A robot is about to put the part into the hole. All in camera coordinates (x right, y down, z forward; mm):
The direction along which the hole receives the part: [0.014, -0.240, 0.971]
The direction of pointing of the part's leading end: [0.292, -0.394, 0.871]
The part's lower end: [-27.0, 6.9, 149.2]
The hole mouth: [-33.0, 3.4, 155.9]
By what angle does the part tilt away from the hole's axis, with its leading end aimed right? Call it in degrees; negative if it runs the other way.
+16.2
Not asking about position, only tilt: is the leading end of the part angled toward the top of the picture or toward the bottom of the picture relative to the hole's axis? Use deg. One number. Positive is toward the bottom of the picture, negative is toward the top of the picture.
-10.0
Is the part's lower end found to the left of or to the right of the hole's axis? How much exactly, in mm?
6 mm right
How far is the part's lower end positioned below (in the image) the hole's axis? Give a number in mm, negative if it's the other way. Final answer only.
+2
